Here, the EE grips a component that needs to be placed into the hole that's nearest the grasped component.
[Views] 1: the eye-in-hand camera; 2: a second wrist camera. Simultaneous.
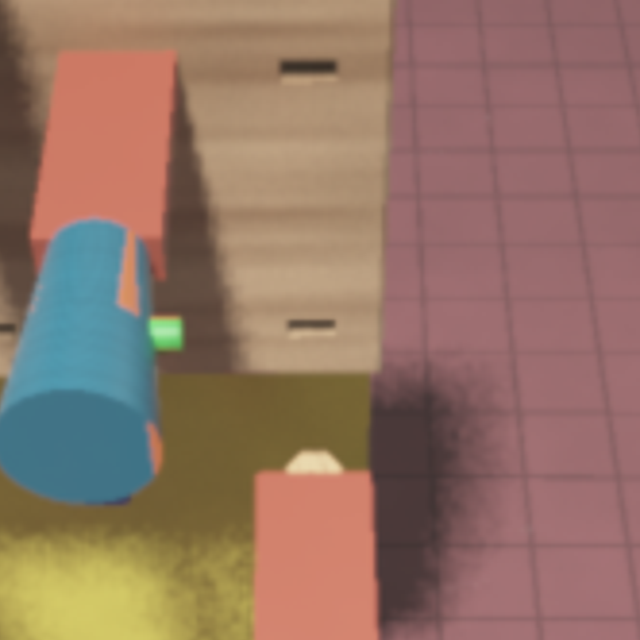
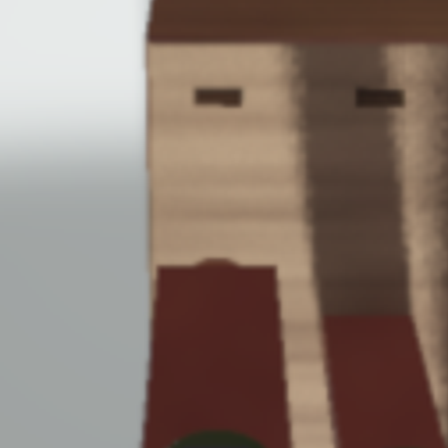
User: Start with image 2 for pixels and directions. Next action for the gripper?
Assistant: Shift the component 6.6 mm nearer to the camera. Then guide it straight in.
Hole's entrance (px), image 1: (311, 328)
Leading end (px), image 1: (313, 455)
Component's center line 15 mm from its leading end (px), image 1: (314, 558)
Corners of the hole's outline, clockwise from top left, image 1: (287, 320), (336, 319), (336, 335), (287, 336)
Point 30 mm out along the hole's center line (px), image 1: (314, 501)
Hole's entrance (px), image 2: (217, 97)
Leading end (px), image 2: (216, 262)
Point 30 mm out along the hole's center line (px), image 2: (217, 207)
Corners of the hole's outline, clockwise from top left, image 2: (193, 87), (242, 87), (242, 106), (193, 106)
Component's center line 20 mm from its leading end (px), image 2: (216, 368)
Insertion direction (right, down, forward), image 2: [0.00, -0.40, 0.92]
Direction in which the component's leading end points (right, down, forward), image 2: [0.00, -0.39, 0.92]
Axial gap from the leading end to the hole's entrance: 29.6 mm
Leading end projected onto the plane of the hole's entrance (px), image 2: (217, 146)
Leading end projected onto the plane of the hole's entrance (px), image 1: (311, 283)
